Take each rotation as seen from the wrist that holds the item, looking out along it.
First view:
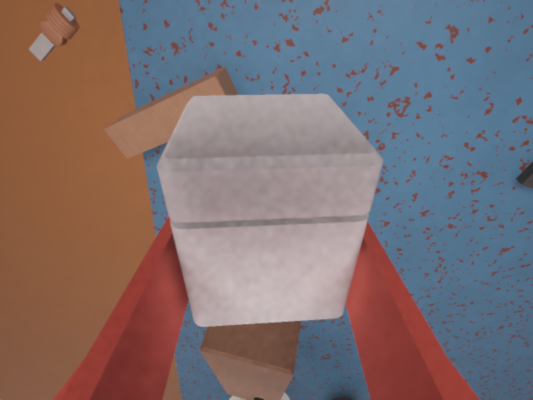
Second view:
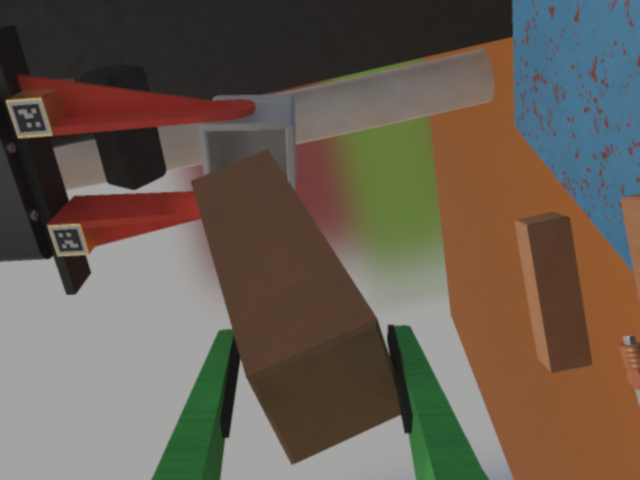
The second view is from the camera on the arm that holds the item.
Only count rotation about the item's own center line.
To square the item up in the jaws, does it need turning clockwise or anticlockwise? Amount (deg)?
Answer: 17 degrees clockwise
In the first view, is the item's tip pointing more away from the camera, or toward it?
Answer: Toward
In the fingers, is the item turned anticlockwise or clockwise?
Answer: Anticlockwise
